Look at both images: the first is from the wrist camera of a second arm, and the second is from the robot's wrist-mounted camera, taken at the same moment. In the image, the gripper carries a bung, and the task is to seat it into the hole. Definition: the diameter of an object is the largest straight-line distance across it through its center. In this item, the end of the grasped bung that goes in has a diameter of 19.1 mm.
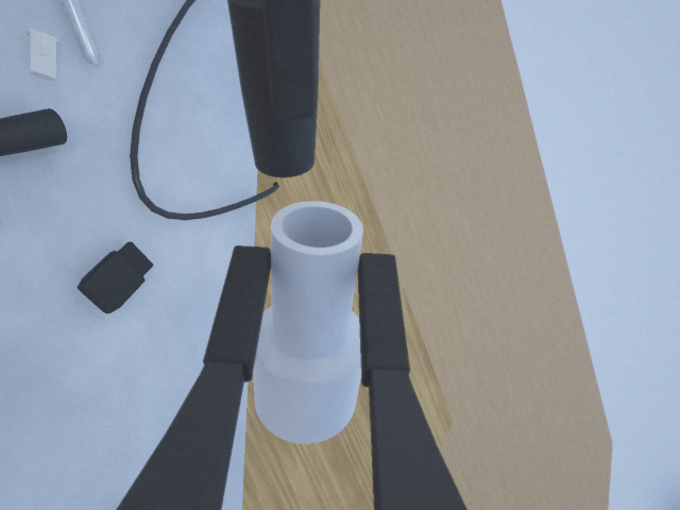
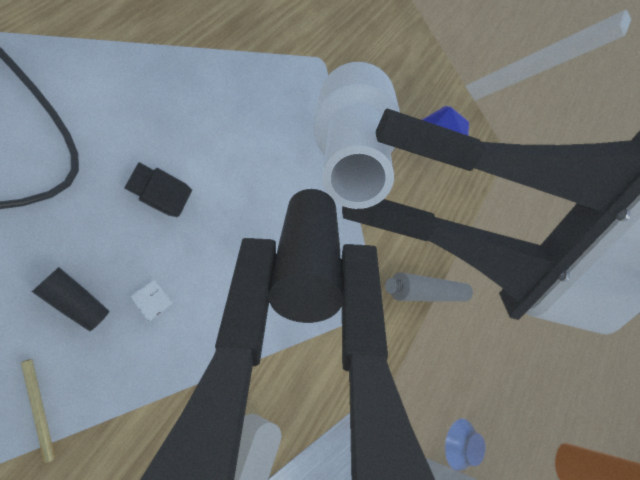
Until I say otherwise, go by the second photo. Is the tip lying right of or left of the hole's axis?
left

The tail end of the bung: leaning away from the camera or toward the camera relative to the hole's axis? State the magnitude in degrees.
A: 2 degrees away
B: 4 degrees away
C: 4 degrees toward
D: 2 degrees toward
B

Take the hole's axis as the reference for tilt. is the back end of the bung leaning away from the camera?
yes

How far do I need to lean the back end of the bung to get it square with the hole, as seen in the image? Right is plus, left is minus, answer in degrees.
-2°

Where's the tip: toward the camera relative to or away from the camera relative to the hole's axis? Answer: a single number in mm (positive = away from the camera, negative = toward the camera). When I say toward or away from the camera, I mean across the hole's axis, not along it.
6

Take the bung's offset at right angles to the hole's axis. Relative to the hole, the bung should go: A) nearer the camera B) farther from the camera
A
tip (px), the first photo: (284, 161)
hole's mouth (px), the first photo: (317, 225)
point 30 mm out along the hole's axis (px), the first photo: (324, 120)
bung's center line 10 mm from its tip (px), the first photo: (282, 128)
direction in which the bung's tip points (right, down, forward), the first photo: [-0.03, 0.74, 0.67]
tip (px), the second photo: (312, 208)
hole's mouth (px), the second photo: (358, 178)
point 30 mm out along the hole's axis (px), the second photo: (359, 227)
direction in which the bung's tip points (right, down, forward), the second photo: [0.03, -0.66, 0.75]
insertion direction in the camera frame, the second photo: [0.06, -0.60, 0.80]
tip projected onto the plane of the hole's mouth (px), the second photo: (314, 191)
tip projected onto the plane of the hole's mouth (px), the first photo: (284, 198)
